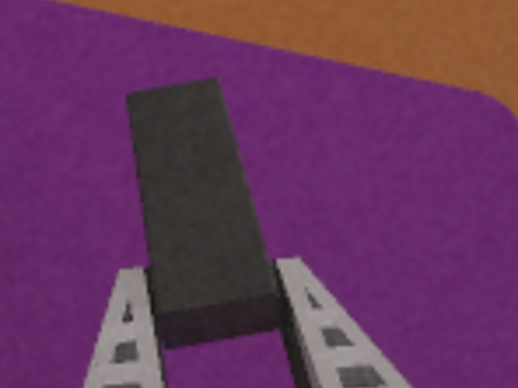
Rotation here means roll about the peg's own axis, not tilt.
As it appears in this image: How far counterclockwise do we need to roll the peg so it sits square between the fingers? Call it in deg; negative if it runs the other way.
-10.3
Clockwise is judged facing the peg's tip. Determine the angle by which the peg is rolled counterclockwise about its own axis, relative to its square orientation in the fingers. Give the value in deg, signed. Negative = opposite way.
-10.3
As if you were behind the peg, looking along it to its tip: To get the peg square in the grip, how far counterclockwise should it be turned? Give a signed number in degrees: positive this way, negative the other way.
-10.3
